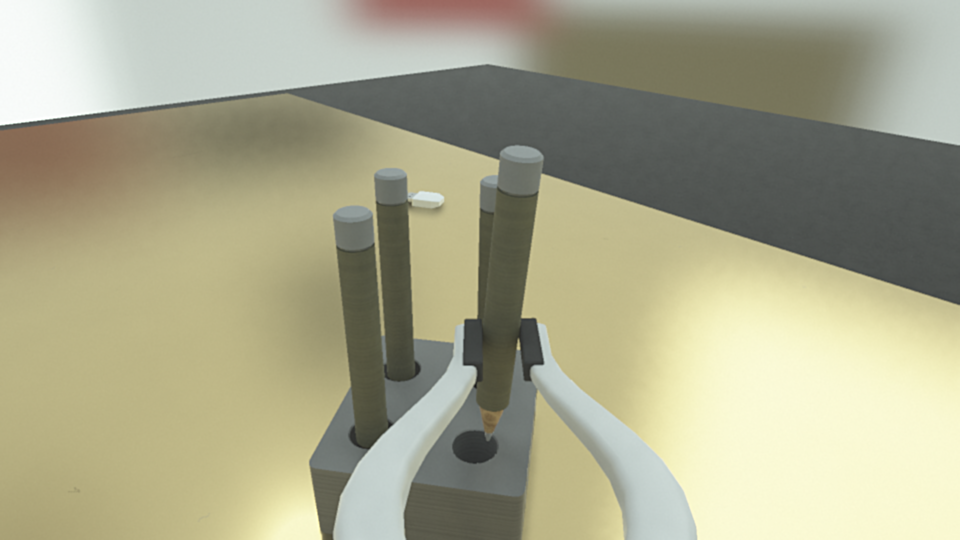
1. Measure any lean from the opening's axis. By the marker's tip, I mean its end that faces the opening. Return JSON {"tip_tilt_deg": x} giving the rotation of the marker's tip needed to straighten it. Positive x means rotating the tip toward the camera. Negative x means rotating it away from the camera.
{"tip_tilt_deg": 3}

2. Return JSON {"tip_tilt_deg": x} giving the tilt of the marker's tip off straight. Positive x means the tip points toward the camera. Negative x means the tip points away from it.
{"tip_tilt_deg": -3}

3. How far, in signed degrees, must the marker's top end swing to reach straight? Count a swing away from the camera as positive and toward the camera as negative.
+3°

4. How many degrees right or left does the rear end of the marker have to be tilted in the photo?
3° left.

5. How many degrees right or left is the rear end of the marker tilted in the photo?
3° right.

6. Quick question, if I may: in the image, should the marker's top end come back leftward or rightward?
It should come back 3° leftward.

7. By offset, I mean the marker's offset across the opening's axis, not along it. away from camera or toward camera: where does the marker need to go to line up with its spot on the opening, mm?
toward camera, 2.8 mm

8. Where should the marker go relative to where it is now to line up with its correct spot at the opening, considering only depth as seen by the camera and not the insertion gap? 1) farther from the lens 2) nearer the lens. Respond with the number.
2

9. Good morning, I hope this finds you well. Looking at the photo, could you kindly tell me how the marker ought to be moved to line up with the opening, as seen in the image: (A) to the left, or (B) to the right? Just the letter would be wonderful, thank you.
A

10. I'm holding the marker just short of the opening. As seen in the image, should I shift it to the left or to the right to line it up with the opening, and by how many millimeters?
To the left, 4.6 mm

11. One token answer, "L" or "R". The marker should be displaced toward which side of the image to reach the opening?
L
